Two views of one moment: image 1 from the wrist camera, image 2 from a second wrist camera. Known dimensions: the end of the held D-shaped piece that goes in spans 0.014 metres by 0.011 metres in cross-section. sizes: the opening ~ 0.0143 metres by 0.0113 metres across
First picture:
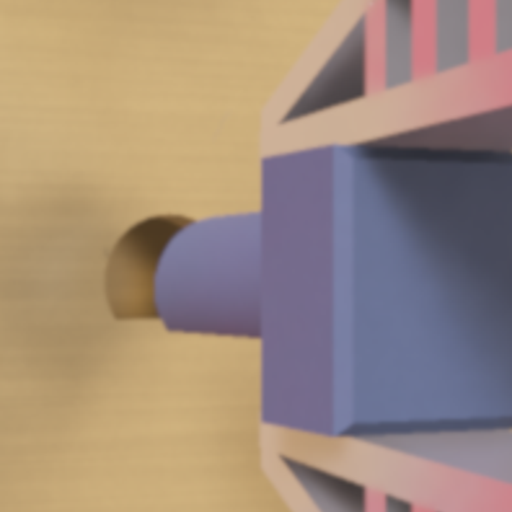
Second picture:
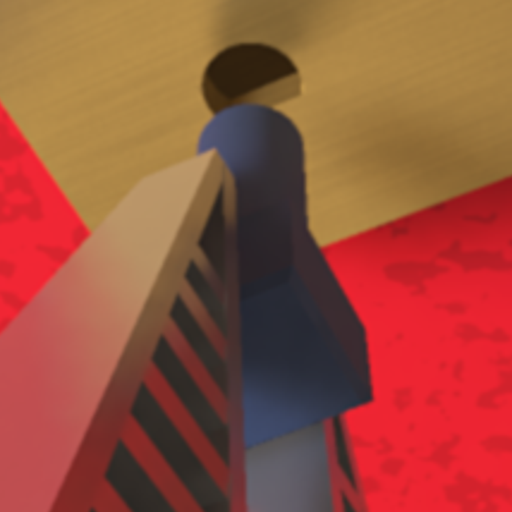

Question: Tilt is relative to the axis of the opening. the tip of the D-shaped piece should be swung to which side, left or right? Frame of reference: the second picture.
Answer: right
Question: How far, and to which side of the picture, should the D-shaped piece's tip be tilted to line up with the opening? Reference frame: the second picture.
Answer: 2° to the right
